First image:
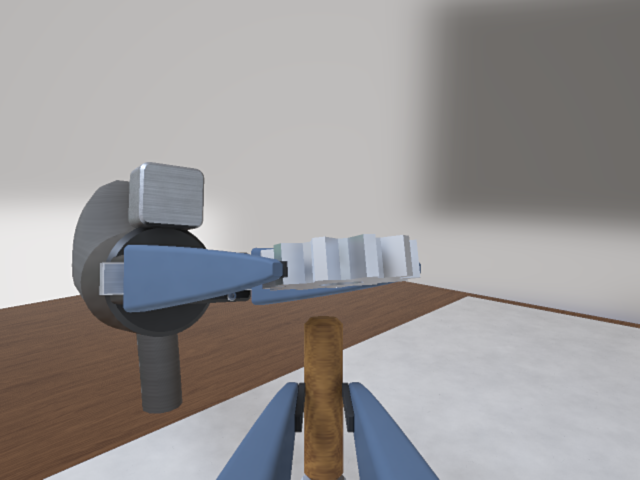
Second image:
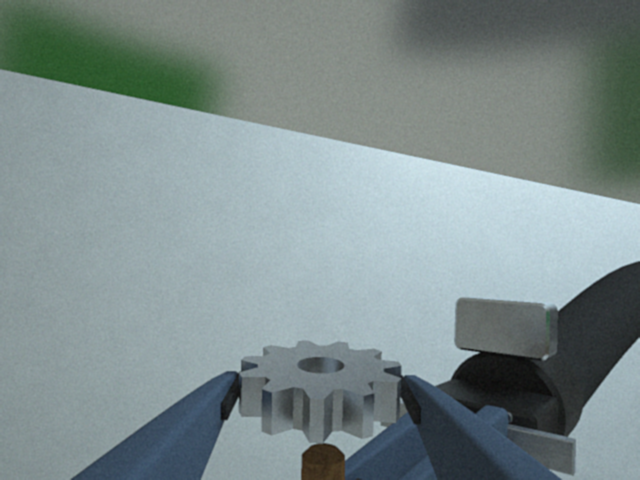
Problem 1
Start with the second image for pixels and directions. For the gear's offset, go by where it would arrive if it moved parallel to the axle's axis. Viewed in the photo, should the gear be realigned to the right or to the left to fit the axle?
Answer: Right

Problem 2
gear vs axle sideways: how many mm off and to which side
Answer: 1.3 mm, left

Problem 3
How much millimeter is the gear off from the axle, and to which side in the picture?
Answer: 1.3 mm to the left

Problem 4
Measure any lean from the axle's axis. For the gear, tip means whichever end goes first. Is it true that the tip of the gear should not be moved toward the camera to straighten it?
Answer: No

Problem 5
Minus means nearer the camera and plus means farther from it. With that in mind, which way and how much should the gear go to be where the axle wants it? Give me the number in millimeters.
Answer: -7.3 mm

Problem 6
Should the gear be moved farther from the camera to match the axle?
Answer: No
